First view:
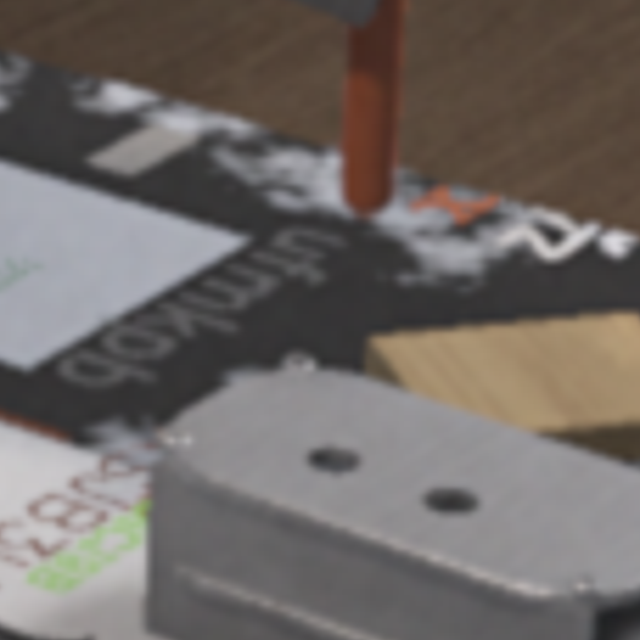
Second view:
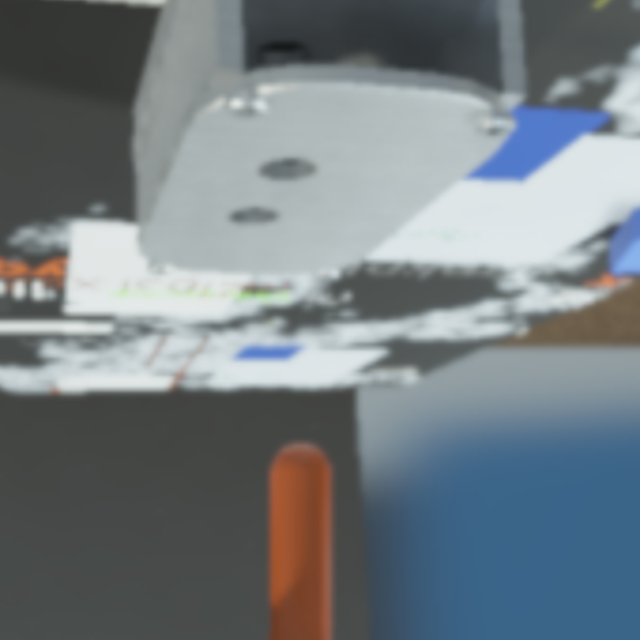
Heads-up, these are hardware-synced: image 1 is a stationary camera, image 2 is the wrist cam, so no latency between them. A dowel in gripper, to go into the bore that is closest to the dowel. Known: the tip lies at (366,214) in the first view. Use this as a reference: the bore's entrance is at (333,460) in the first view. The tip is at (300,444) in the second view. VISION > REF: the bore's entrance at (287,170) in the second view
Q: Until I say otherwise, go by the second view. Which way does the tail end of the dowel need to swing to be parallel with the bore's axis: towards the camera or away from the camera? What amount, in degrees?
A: 0°

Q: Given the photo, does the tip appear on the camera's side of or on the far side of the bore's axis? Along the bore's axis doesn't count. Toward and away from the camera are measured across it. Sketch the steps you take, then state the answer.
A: The second view: tip at (300,444), bore at (287,170)
The first view: tip at (366,214), bore at (333,460)
Let g be the gap along the axis, d the offset away from the second view's camera, and s the offset to the right in the second view
s ≈ 0.1 mm
In the second view it looks 37.0 mm out along the axis: 0.94 g + 0.35 d = 37.0
In the first view it looks 2.5 mm across the axis (right is positive): 0.96 d + 0.28 s = 2.5
Solving: g = 38.4 mm, d = 2.6 mm
Answer: far side

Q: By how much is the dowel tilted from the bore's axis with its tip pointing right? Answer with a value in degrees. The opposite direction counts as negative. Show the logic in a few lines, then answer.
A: Tip at (300,444)
20 mm back along its center line: (299,588)
If it were straight, that would be at (307,588)
The difference has a component of 7.9 px left
At about 7.25 px/mm, that's 7.9 / 7.25 = 1.1 mm
Its tail end leans asin(1.1 / 20) = 3° that way, so its tip points right
Answer: 3
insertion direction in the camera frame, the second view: [-0.05, -1.00, 0.08]
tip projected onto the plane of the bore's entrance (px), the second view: (288,176)
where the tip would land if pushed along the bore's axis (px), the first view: (350,463)

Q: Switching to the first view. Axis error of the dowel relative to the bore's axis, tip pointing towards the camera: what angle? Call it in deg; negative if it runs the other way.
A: -3

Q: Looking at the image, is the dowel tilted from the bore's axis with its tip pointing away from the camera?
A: yes
